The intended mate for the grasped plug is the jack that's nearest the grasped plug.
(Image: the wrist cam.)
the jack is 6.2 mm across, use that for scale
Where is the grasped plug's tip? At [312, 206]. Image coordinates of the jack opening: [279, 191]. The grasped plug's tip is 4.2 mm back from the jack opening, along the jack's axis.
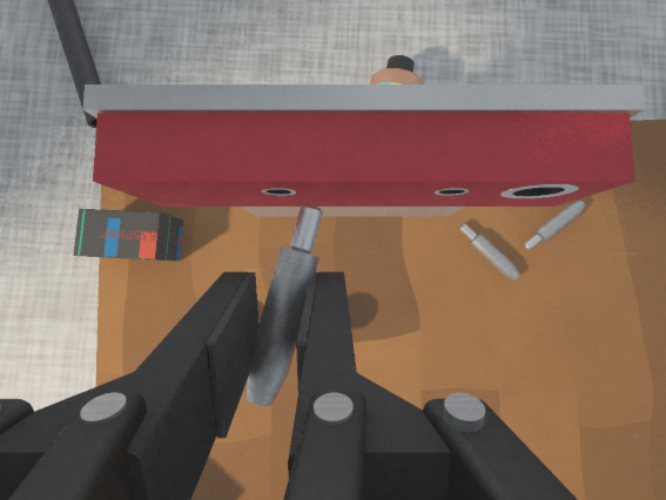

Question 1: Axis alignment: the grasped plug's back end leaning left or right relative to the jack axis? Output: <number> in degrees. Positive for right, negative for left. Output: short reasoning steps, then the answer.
Tip at [312, 206]
30 mm back along its center line: [278, 333]
If it were straight, that would be at [311, 338]
The difference has a component of 33.6 px left
At about 4.47 px/mm, that's 33.6 / 4.47 = 7.5 mm
Its back end leans asin(7.5 / 30) = 14° that way, so its tip points right
So: -14

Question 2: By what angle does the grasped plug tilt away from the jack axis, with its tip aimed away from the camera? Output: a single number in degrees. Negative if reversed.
-3

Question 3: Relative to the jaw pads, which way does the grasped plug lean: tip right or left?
right

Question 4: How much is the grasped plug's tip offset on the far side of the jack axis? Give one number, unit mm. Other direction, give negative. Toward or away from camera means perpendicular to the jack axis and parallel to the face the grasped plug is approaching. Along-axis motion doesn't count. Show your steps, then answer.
Tip at [312, 206], jack at [279, 191]
Gap along the axis ≈ 4.2 mm
Pushed straight in, it lands at [313, 189]
Its miss has a component of 3.6 px toward the camera
Scale that way ≈ 0.86 px/mm
Offset = 3.6 / 0.86 = 4.2 mm
So: -4.2
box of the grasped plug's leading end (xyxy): [305, 204, 320, 208]
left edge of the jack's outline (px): [266, 191]
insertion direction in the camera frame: [0.00, -0.99, 0.11]
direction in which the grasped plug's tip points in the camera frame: [0.25, -0.96, 0.10]
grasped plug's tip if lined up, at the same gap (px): [278, 208]
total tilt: 15 deg
